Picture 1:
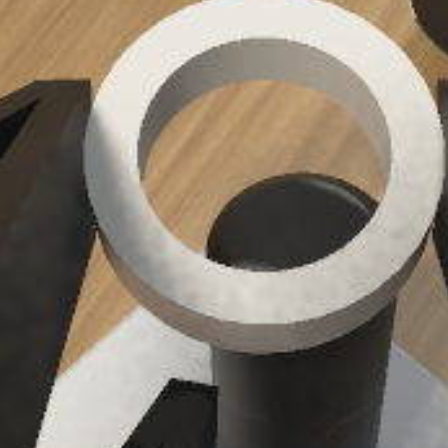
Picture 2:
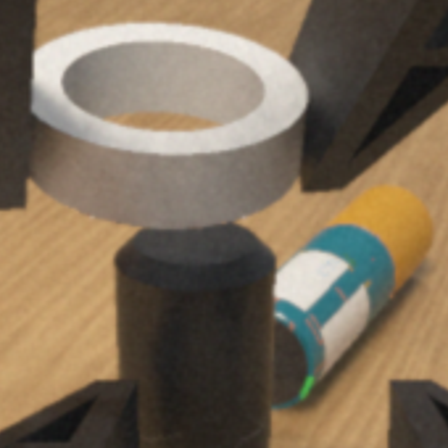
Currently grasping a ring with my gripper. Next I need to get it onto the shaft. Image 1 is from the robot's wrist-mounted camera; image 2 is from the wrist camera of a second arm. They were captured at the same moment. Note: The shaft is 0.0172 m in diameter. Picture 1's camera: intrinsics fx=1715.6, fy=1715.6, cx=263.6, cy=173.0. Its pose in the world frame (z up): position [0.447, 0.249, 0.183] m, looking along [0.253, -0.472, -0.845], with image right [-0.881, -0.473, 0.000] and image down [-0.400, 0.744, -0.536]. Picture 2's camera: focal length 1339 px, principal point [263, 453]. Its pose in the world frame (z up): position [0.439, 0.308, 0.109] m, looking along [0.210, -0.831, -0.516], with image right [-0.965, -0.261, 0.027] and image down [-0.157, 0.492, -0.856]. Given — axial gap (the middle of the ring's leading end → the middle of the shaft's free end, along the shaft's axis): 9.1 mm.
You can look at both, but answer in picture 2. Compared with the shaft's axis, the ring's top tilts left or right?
right
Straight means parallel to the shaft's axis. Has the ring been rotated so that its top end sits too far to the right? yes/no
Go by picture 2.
yes
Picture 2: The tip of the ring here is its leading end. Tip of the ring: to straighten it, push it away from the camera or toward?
Toward
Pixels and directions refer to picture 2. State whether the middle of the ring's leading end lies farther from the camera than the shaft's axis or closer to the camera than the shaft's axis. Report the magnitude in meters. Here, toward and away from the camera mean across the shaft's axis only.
0.001 m closer
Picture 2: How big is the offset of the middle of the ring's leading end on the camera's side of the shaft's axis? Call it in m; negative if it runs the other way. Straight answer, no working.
0.001
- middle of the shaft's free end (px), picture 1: [304, 244]
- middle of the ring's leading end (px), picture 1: [263, 189]
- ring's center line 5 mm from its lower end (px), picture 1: [264, 165]
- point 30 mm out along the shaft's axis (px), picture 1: [312, 33]
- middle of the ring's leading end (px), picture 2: [161, 157]
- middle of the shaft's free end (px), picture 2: [195, 239]
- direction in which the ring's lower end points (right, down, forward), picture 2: [-0.08, 0.76, 0.65]
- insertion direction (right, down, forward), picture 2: [-0.03, 0.86, 0.52]
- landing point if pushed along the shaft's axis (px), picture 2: [162, 242]
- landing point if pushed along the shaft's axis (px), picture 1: [263, 245]
